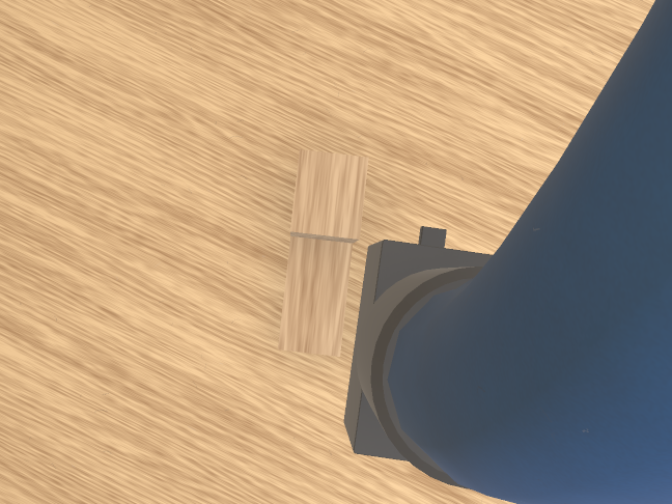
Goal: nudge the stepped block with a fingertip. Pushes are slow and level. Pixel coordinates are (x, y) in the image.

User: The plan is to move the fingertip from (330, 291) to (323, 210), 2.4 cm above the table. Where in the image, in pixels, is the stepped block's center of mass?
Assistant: (324, 224)

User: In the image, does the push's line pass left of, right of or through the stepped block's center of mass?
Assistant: Through it

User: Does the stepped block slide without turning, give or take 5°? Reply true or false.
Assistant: true
